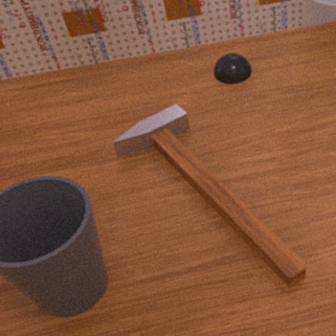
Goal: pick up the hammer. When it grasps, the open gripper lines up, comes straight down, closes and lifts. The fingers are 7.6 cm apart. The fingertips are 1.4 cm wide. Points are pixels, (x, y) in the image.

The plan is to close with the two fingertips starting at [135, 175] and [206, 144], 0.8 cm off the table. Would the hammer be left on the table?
No.
